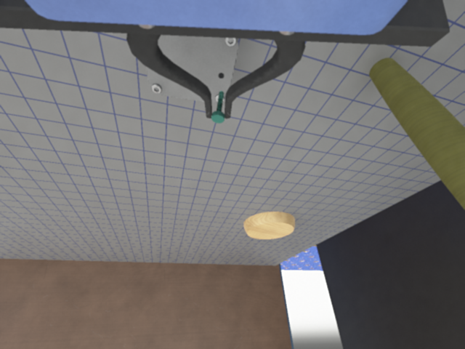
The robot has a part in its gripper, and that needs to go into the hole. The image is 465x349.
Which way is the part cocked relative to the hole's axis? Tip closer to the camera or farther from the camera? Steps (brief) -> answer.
If it were straight, the part would be seen about 34° from end-on
It's seen about 45° from end-on
Its rear end leans 45 - 34 = 11° farther from the camera, so its tip points closer to the camera
Answer: Closer
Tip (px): x=221, y=92
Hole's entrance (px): x=221, y=75
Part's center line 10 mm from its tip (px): x=219, y=106
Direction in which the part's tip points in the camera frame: [0.08, -0.91, 0.41]
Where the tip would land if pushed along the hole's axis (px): x=221, y=75
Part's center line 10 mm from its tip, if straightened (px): x=221, y=103
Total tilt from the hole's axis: 13°
